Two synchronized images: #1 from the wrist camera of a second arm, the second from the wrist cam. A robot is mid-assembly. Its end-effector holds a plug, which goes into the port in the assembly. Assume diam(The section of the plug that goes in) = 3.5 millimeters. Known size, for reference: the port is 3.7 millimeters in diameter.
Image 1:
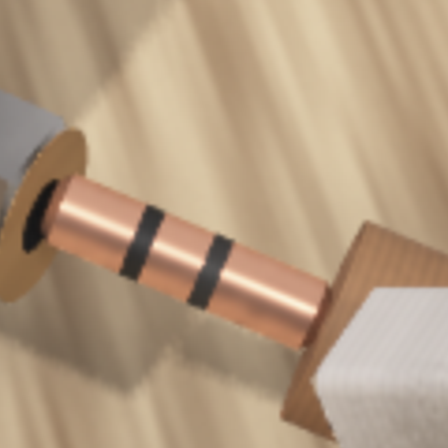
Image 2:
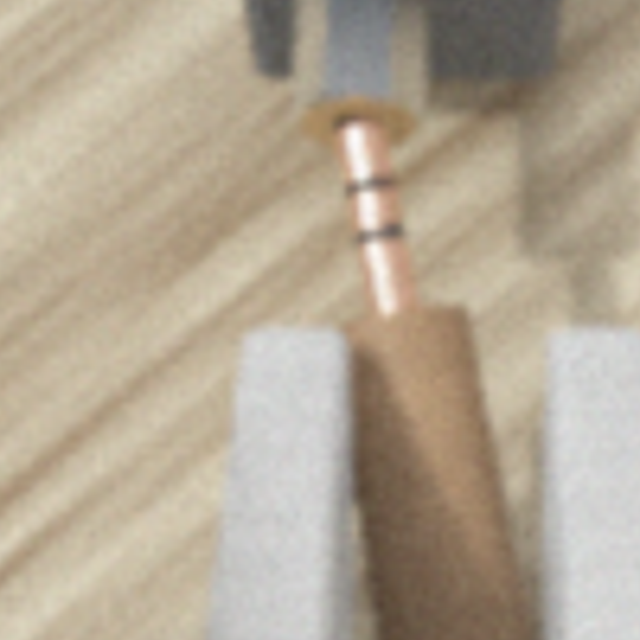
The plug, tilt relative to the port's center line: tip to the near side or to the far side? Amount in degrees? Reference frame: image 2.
12 deg to the near side
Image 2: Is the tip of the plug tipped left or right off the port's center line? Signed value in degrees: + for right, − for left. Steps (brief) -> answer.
Tip at (358, 124)
30 mm back along its center line: (442, 567)
If it were straight, that would be at (346, 562)
The difference has a component of 98.3 px right
At about 15.58 px/mm, that's 98.3 / 15.58 = 6.3 mm
Its tail end leans asin(6.3 / 30) = 12° that way, so its tip points left
Answer: -12
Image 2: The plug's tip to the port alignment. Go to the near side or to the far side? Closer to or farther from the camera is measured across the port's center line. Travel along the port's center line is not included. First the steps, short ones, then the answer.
Image 2: tip at (358, 124), port at (358, 124)
Image 1: tip at (51, 204), port at (40, 216)
Let g be the gap along the axis, d the offset away from image 2's camera, and s the offset to the right in image 2
s ≈ 0.0 mm
In image 2 it looks 0.0 mm out along the axis: 0.9 g + 0.44 d = 0.0
In image 1 it looks -0.7 mm across the axis (down is positive): 0.68 d - 0.74 s = -0.7
Solving: g = 0.5 mm, d = -1.0 mm
Answer: Far side
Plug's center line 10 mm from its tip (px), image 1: (245, 287)
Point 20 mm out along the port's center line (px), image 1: (415, 386)
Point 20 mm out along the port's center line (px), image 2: (350, 401)
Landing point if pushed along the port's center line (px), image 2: (359, 118)
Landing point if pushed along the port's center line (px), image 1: (41, 199)
